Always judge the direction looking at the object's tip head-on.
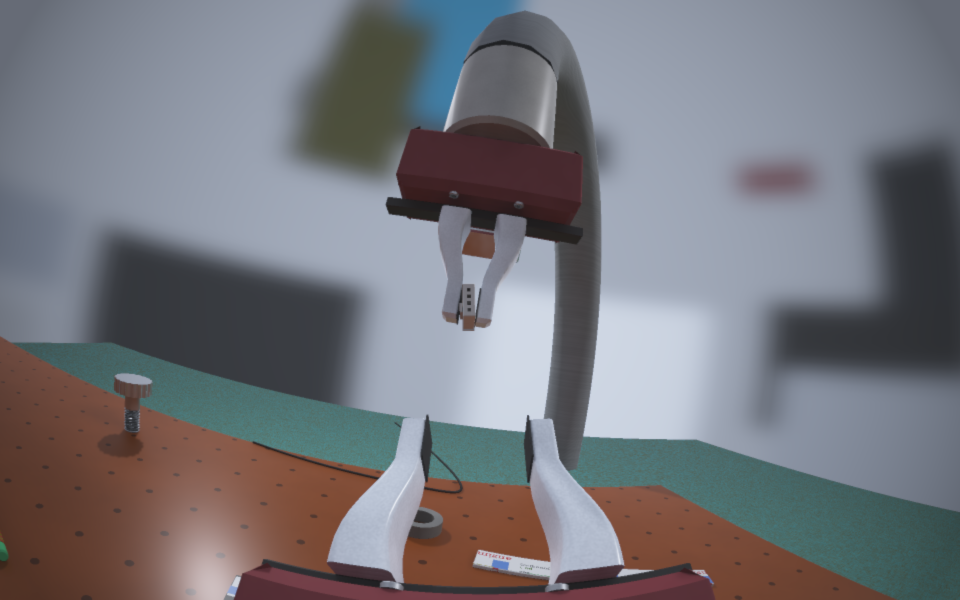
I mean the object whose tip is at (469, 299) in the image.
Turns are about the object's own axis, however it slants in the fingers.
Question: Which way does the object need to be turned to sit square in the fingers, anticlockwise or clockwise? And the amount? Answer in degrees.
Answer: 11° clockwise
